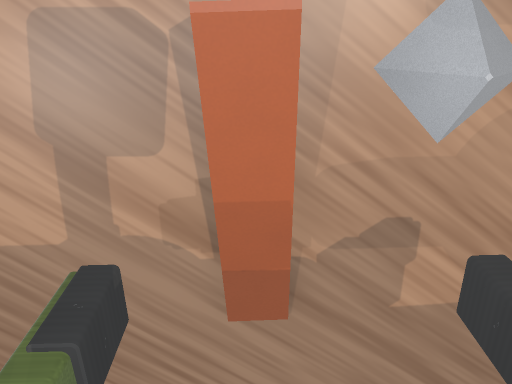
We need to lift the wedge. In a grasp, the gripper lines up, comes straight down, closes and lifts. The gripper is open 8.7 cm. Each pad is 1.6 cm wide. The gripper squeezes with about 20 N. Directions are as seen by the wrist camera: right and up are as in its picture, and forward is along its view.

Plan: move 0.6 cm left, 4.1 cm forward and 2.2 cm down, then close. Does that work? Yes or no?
No

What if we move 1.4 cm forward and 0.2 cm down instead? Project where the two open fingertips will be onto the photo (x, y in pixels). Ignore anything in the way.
[140, 287] and [436, 280]

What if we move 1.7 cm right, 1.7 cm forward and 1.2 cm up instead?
[200, 239] and [489, 232]
